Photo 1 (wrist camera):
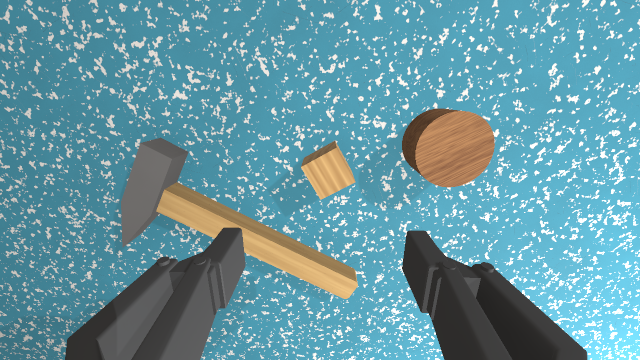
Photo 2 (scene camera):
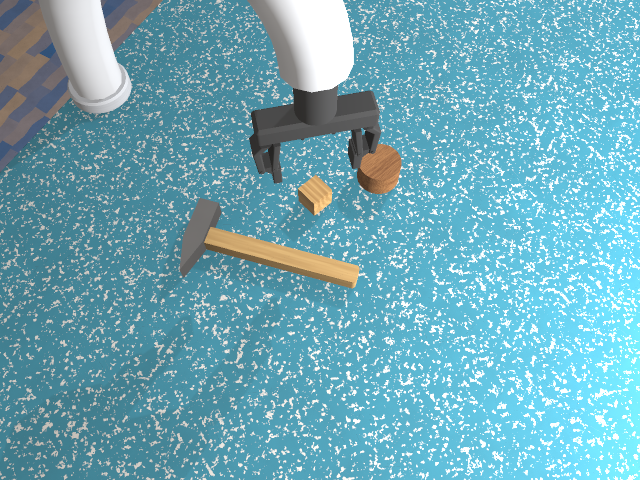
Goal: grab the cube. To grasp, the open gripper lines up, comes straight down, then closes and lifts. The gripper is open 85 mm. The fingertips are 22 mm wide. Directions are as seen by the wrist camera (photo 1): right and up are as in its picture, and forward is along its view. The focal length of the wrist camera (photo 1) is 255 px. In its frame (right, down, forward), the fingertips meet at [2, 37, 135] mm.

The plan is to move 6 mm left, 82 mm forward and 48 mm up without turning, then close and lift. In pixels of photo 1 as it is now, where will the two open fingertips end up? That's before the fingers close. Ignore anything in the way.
[265, 166] and [364, 167]

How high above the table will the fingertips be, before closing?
18 mm

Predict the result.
It's held firmly, and lifts cleanly.
